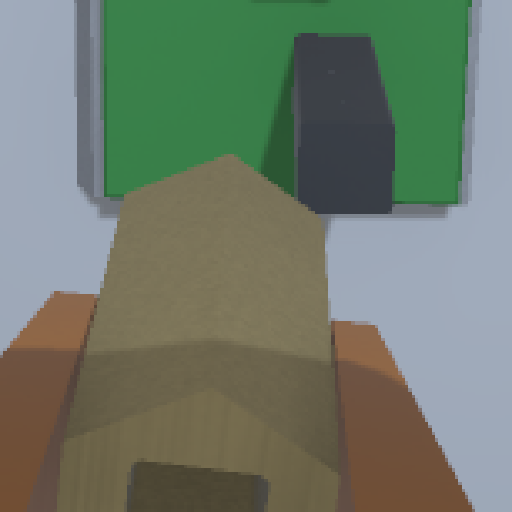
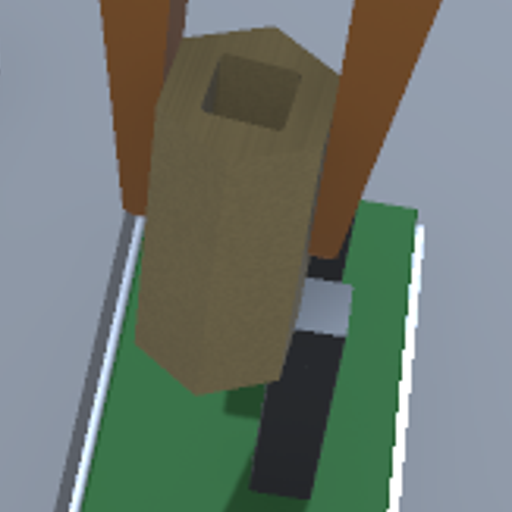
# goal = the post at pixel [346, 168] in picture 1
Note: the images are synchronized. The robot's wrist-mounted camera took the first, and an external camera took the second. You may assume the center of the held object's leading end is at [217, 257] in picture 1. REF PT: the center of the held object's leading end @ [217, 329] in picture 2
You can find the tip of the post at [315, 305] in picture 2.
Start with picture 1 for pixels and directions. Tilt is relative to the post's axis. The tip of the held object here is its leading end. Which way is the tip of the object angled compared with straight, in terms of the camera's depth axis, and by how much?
Toward the camera, 3°
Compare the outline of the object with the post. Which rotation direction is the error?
Clockwise
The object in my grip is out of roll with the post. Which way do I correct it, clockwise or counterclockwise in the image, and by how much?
Counterclockwise, by 7°.
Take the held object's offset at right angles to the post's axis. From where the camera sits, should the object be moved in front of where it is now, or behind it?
in front
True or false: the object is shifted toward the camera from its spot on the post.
False
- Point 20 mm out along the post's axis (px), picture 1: [355, 238]
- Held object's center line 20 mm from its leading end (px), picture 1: [208, 350]
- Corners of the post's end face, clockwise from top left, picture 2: [285, 274], [353, 284], [346, 337], [277, 325]
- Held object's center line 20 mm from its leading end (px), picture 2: [230, 237]
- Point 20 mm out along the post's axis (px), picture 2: [335, 207]
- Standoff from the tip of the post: 2.2 mm
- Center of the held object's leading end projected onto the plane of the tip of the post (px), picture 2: [215, 340]
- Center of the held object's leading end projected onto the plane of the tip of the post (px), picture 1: [217, 250]
